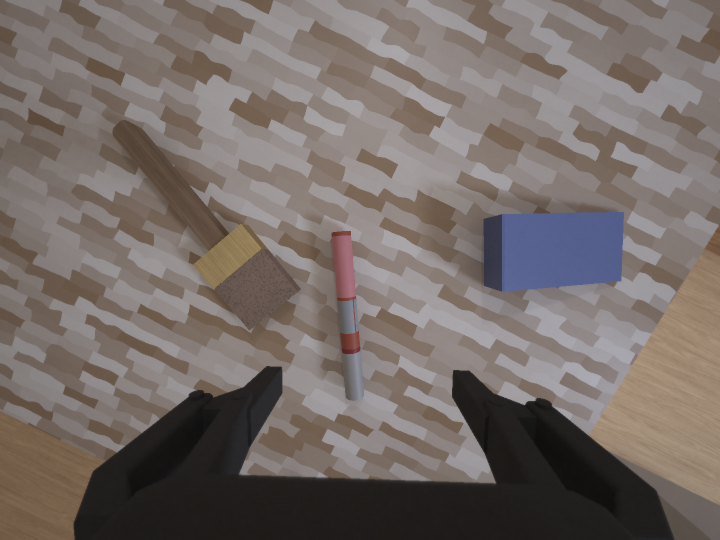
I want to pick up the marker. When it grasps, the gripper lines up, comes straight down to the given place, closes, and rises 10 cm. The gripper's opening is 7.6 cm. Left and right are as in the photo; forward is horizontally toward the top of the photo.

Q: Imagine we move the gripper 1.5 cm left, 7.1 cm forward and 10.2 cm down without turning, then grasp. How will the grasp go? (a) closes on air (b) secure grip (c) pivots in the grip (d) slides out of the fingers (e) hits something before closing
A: b

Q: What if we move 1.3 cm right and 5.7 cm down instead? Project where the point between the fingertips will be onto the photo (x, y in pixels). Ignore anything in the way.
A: (387, 338)

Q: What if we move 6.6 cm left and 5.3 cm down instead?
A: (267, 339)

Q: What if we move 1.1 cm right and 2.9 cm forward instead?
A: (392, 318)

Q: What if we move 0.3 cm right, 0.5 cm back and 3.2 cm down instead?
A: (372, 360)

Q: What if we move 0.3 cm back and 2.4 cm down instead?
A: (366, 365)

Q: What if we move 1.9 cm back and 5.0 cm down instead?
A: (366, 370)

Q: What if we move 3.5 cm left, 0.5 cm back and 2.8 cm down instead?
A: (304, 363)

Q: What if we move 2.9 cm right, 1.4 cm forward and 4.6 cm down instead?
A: (414, 322)
